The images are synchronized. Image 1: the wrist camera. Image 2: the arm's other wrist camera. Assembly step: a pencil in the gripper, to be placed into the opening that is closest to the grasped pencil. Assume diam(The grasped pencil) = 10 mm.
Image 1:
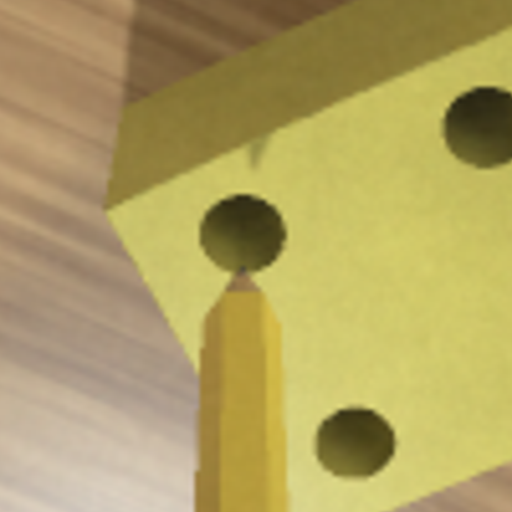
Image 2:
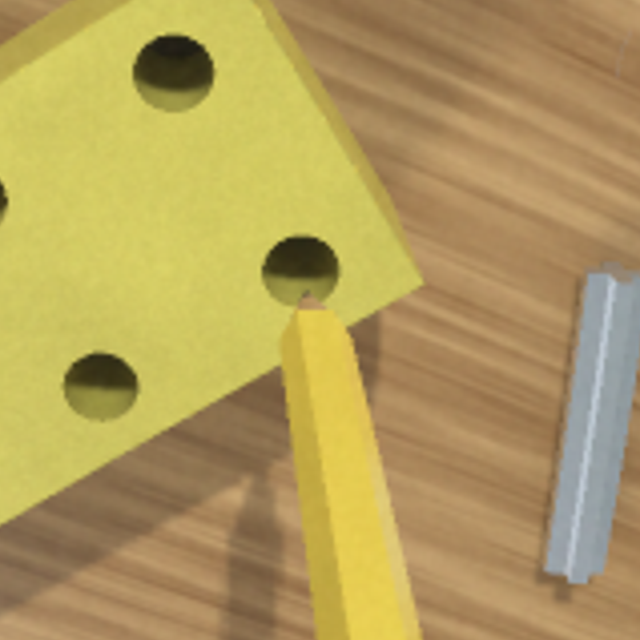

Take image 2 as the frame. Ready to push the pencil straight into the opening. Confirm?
Yes. It's lined up and straight, so slide it straight in.
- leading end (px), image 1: [241, 270]
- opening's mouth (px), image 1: [242, 234]
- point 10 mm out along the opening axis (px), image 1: [242, 261]
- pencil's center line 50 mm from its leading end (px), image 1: [241, 437]
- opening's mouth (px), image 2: [300, 271]
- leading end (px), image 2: [306, 294]
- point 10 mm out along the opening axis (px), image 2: [305, 293]
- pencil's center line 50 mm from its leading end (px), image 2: [333, 438]
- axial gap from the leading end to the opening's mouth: 12 mm
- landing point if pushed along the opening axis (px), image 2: [301, 268]
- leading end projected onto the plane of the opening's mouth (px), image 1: [241, 238]

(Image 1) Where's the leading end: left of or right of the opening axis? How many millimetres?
0 mm
